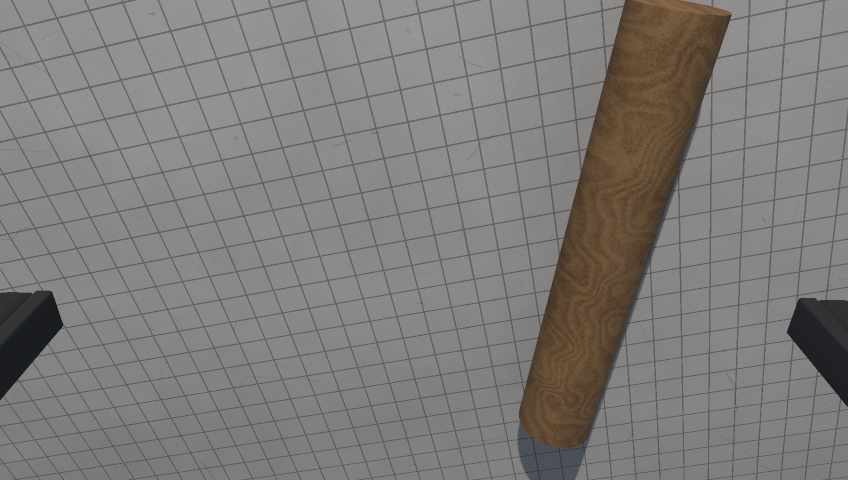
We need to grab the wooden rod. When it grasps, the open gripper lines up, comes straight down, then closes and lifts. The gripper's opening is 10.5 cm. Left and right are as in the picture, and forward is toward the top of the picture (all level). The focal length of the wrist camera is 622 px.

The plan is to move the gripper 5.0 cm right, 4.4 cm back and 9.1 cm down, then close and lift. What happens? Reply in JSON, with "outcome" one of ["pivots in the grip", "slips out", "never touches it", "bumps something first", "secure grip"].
{"outcome": "secure grip"}

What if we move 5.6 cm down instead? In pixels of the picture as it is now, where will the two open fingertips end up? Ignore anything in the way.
(190, 161) and (662, 165)

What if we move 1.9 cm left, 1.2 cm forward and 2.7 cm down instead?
(10, 156) and (619, 161)

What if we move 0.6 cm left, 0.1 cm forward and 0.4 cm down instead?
(31, 286) and (740, 293)

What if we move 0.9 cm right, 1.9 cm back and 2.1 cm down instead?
(195, 326) and (754, 331)

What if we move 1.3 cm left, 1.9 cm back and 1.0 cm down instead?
(44, 365) and (655, 371)

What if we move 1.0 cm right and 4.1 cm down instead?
(216, 188) and (737, 193)
